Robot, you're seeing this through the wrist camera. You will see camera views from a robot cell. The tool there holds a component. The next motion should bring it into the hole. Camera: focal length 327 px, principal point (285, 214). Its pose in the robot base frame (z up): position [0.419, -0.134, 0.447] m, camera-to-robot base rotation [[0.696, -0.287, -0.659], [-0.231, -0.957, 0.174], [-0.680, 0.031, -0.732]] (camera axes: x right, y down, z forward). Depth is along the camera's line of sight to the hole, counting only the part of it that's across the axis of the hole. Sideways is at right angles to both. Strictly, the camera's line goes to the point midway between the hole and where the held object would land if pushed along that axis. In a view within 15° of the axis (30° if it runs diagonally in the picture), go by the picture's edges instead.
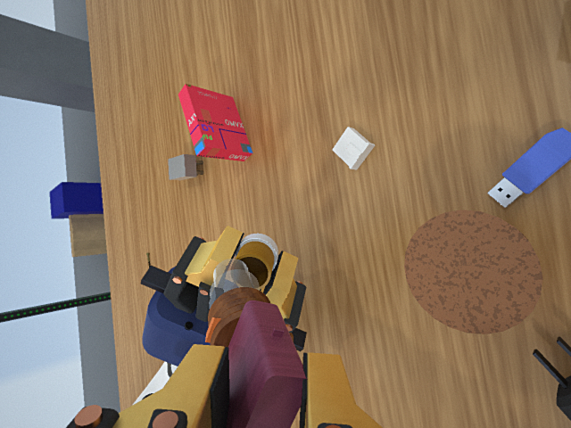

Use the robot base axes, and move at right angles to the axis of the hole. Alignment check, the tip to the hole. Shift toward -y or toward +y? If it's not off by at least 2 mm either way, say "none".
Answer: -y
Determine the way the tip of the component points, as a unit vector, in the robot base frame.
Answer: [-0.69, 0.53, -0.49]
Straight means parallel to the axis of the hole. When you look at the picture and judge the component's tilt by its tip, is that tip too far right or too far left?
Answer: The tip is too far left.
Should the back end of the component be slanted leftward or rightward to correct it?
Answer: It should be slanted leftward.
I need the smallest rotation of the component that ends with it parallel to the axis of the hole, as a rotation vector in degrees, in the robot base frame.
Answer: [-11, -16, -2]
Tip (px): (230, 273)
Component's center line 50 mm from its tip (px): (248, 349)
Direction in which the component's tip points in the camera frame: [-0.27, -0.32, 0.91]
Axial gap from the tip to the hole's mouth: 3 mm
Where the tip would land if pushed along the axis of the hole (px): (232, 270)
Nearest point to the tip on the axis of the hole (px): (249, 275)
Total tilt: 19.5°
